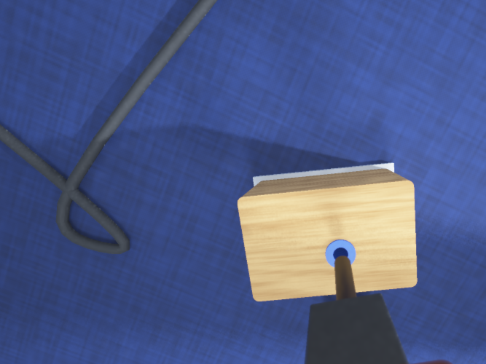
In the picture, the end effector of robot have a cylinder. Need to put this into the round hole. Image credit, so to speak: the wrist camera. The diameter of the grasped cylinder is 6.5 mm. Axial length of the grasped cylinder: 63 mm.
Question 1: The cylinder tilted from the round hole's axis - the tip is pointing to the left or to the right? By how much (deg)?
1 degree right

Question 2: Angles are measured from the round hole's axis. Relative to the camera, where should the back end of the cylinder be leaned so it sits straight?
Toward the camera

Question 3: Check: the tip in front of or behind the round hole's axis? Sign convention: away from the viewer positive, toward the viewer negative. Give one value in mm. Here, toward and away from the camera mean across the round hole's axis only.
-3.0

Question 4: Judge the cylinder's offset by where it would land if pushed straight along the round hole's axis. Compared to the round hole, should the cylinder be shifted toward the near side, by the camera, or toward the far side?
Toward the far side, 3.0 mm.

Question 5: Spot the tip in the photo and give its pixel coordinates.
[342, 263]

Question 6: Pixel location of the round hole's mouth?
[340, 254]

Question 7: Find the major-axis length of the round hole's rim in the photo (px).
15

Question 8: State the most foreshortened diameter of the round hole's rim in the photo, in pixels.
14

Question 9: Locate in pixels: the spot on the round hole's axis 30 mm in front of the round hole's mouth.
[345, 285]

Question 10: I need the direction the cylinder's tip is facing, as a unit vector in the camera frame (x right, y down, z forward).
[0.01, -0.27, 0.96]

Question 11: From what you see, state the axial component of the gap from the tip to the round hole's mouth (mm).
17.0

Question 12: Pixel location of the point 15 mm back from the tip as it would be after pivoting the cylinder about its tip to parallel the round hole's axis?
[345, 280]

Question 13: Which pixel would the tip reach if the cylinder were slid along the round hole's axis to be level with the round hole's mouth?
[339, 248]
